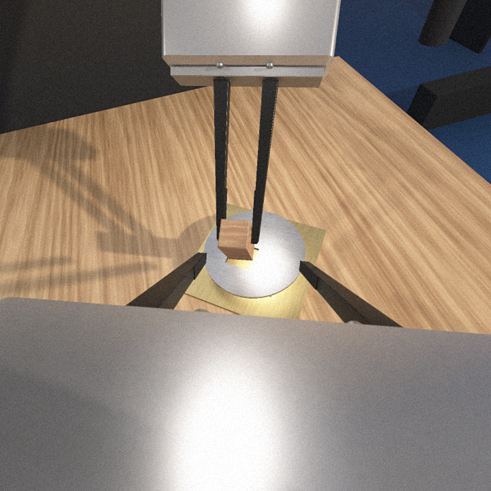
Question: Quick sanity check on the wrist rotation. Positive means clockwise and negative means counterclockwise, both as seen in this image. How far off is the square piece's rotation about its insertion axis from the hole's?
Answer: -15°

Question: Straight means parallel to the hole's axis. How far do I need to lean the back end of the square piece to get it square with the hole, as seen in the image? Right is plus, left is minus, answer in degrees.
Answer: 6°

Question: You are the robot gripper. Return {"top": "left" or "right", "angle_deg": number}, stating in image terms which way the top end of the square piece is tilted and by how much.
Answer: {"top": "left", "angle_deg": 6}

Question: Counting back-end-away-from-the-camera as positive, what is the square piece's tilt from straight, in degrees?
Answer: -19 degrees

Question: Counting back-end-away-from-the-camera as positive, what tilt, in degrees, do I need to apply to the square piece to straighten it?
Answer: 19 degrees

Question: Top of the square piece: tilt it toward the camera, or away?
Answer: Away
